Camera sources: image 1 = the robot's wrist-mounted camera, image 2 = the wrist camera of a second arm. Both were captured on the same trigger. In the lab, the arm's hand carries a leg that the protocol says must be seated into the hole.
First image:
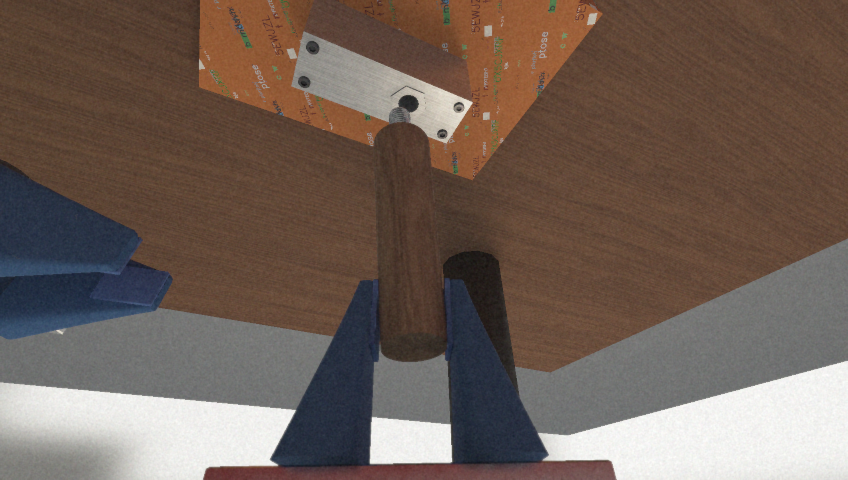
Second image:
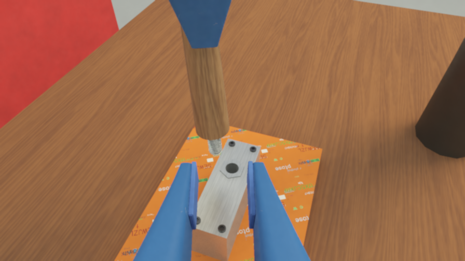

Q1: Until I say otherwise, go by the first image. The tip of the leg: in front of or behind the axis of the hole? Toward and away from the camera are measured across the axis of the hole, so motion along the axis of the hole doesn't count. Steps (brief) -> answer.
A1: The first image: tip at (399, 116), hole at (408, 104)
The second image: tip at (215, 150), hole at (232, 168)
Let g be the gap along the axis, d the offset away from the first image's camera, and s the offset to the right in the first image
s ≈ -4.3 mm
In the first image it looks 5.3 mm out along the axis: 0.57 g + 0.82 d + 0.01 s = 5.3
In the second image it looks -12.3 mm across the axis (right is positive): 1.0 d - 0.06 s = -12.3
Solving: g = 27.4 mm, d = -12.6 mm
Answer: in front
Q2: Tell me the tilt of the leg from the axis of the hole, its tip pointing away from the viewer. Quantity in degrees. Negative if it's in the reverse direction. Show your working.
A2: If it were straight, the leg would be seen about 36° from end-on
It's seen about 33° from end-on
Its tail end leans 36 - 33 = 3° toward the viewer, so its tip points away from the viewer
Answer: 3
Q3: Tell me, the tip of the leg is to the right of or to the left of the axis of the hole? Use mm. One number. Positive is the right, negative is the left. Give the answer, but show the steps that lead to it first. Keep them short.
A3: Tip at (399, 116), hole at (408, 104)
Gap along the axis ≈ 27.8 mm
Pushed straight in, it lands at (400, 81)
Its miss has a component of 8.3 px to the left
Scale that way ≈ 1.94 px/mm
Offset = 8.3 / 1.94 = 4.3 mm
Answer: -4.3
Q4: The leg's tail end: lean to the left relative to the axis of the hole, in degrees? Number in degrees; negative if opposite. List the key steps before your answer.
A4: Tip at (399, 116)
50 mm back along its center line: (404, 190)
If it were straight, that would be at (396, 195)
The difference has a component of 7.3 px to the right
At about 2.61 px/mm, that's 7.3 / 2.61 = 2.8 mm
Its tail end leans asin(2.8 / 50) = 3° that way, so its tip points to the left
Answer: -3
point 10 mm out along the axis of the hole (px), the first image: (408, 115)
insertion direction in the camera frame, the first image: [-0.02, -0.80, 0.60]
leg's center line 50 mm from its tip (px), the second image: (208, 97)
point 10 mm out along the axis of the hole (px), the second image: (232, 160)
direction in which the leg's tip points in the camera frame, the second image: [0.06, 0.73, 0.68]
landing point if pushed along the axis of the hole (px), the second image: (216, 173)
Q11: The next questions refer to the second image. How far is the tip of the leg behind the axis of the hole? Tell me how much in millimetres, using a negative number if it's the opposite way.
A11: -4.5
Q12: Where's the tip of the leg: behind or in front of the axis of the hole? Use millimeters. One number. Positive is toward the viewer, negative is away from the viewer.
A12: 4.5
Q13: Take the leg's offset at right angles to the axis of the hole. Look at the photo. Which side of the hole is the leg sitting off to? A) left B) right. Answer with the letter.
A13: A
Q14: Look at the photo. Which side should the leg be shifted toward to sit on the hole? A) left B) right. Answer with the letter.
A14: B
